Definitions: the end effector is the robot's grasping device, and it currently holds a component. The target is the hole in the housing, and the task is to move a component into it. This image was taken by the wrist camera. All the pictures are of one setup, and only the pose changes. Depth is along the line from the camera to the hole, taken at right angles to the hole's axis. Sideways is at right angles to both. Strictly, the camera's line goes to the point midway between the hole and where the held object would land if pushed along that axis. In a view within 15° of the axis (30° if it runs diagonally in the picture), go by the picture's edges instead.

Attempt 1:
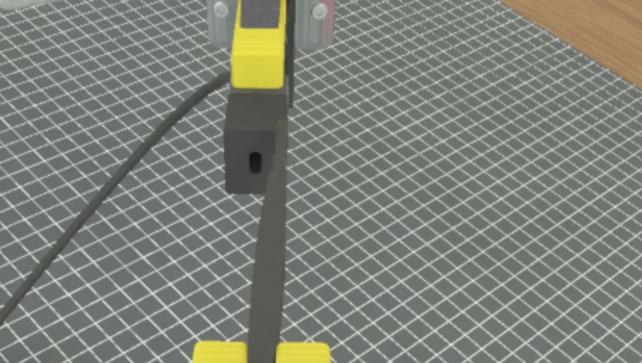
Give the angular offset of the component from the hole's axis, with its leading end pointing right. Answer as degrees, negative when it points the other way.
+2
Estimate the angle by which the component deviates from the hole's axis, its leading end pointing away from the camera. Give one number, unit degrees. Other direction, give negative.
-8
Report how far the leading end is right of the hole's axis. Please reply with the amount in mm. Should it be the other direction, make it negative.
+5.1
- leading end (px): [282, 130]
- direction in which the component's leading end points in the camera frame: [0.06, -0.76, 0.64]

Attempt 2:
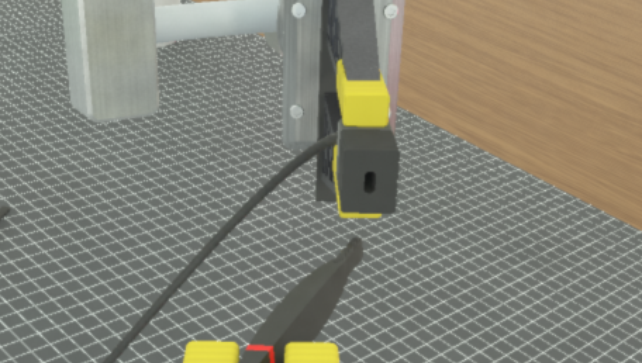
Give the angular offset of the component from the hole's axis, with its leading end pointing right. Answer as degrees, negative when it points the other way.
+16
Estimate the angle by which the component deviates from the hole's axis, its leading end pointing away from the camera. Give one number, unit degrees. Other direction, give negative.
+10
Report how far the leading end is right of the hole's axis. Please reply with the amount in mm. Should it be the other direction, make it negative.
-5.4
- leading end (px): [357, 248]
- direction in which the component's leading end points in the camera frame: [0.32, -0.36, 0.88]

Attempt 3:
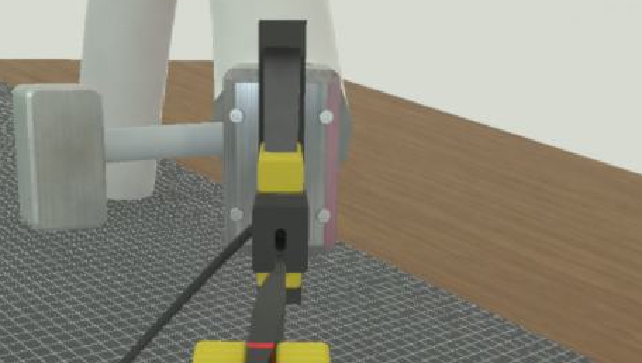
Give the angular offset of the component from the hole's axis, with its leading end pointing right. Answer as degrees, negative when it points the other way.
+3
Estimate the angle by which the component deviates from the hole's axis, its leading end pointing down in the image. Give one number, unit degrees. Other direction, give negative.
0
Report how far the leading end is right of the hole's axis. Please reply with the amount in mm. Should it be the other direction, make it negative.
+0.3
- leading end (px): [281, 264]
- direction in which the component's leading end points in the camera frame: [0.06, -0.30, 0.95]

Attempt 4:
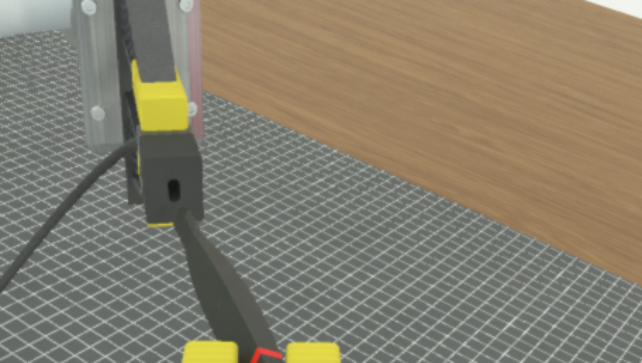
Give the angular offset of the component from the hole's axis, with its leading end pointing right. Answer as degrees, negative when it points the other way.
-6
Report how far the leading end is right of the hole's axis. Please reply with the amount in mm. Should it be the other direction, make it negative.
+0.1
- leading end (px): [181, 217]
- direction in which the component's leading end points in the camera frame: [-0.29, -0.47, 0.83]

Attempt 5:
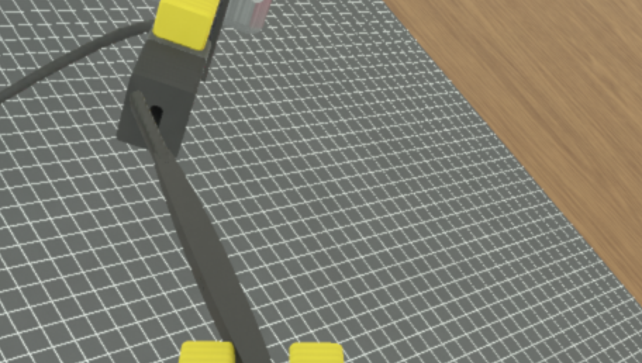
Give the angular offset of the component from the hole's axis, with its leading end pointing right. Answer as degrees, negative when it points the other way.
-33
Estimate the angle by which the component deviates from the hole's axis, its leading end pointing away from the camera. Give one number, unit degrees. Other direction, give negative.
-9
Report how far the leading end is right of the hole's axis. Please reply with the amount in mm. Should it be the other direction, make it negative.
-4.3
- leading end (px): [136, 100]
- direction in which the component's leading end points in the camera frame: [-0.39, -0.82, 0.43]

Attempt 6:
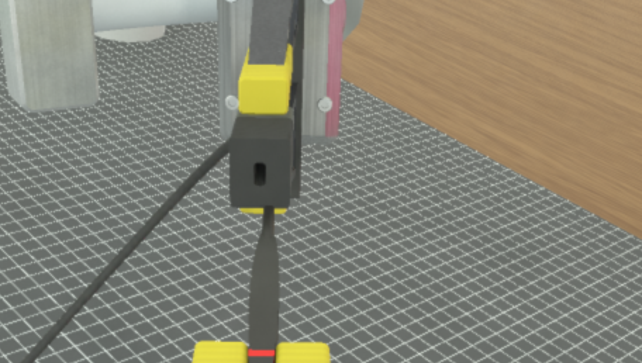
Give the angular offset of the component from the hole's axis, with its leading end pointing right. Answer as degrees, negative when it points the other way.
-2
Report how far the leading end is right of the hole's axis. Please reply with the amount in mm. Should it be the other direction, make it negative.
+3.2
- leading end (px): [269, 215]
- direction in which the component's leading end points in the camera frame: [0.01, -0.48, 0.88]
